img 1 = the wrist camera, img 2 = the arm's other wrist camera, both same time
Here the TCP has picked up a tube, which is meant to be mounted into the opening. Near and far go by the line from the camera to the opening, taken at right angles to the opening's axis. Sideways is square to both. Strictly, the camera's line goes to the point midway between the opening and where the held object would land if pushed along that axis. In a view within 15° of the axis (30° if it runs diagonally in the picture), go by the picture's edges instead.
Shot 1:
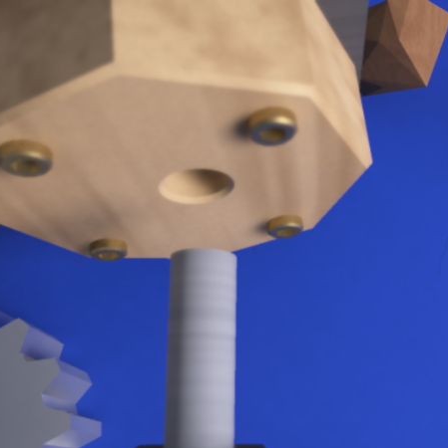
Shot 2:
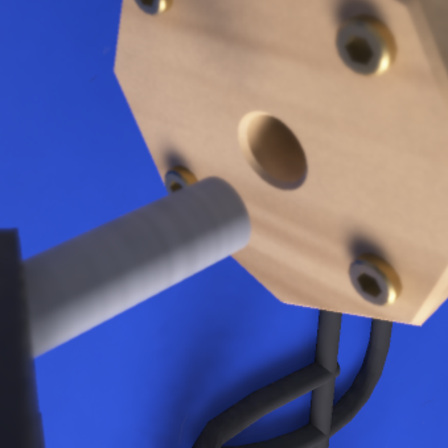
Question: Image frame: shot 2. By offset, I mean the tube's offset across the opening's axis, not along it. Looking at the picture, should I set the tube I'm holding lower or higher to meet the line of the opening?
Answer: higher
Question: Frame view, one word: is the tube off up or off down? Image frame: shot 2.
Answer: down
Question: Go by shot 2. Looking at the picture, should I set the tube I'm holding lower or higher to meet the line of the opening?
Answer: higher
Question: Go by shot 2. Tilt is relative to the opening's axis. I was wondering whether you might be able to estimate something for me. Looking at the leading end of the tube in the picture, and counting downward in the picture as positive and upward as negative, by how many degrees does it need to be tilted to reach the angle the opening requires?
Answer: -8°
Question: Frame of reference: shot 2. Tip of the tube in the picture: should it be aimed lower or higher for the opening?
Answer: higher
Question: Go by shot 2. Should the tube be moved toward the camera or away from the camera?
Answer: away from the camera
